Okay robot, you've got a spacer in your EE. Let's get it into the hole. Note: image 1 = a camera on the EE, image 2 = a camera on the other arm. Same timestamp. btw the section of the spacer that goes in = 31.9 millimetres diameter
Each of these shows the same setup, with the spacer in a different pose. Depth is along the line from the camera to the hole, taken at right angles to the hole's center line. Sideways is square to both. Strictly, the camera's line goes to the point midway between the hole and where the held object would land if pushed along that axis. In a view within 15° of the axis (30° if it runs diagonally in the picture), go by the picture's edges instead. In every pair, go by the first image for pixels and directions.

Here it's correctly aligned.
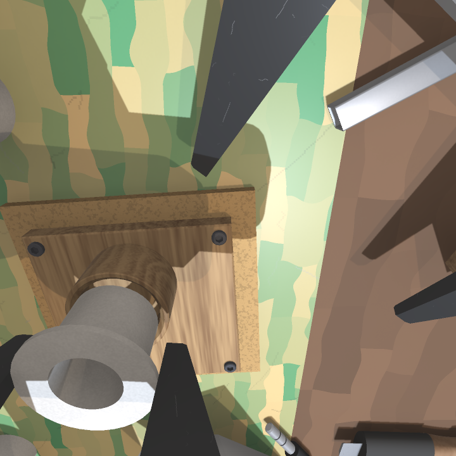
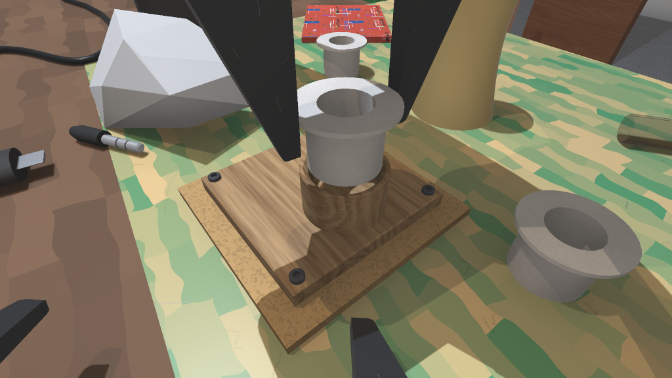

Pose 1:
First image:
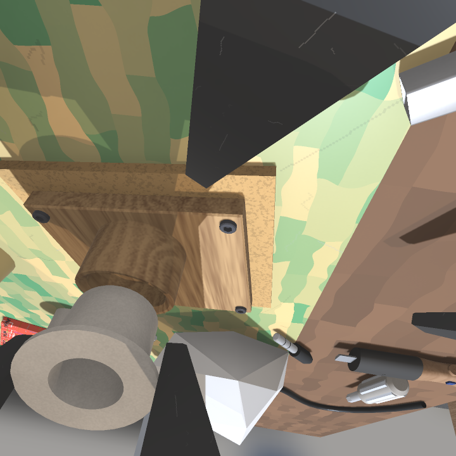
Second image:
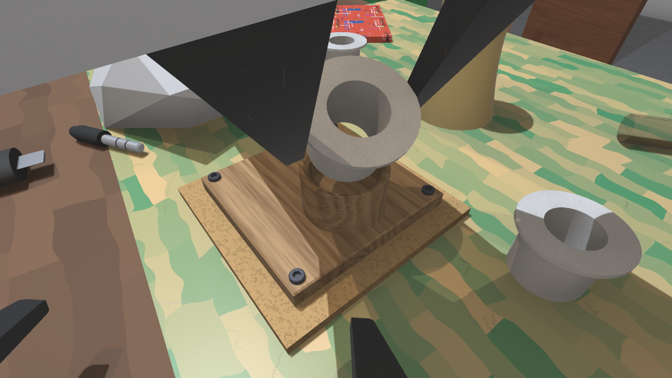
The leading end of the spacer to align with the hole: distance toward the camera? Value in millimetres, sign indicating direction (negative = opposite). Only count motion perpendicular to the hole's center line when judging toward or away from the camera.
0
